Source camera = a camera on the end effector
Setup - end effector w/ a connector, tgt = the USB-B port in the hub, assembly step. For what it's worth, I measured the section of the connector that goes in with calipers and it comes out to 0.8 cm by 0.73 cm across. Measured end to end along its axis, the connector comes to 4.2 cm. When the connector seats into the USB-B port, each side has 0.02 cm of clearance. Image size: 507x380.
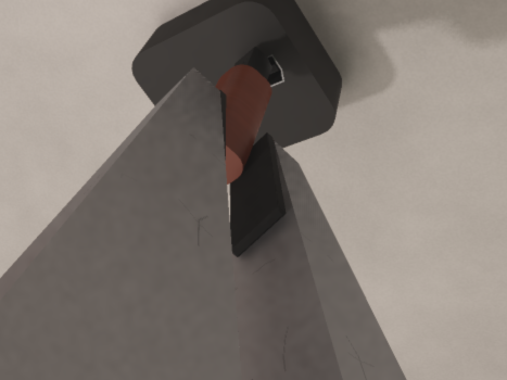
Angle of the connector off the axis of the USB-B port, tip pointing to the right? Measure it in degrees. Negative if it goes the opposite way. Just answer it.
0.0
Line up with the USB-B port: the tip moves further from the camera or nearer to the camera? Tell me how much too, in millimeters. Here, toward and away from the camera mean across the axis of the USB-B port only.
2.4 mm further
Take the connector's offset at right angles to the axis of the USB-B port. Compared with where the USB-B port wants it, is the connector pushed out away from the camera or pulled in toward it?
Pulled in
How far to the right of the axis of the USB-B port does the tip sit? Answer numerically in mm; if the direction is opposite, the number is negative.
-3.6
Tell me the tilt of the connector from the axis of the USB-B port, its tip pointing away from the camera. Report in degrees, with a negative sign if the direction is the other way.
0.0
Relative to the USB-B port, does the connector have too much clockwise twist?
No.
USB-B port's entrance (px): [266, 73]
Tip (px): [255, 63]
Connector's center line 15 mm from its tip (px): [242, 93]
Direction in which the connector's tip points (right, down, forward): [0.25, -0.50, 0.83]
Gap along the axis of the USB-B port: 1.2 mm
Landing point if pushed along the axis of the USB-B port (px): [256, 61]
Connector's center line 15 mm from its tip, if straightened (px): [242, 93]
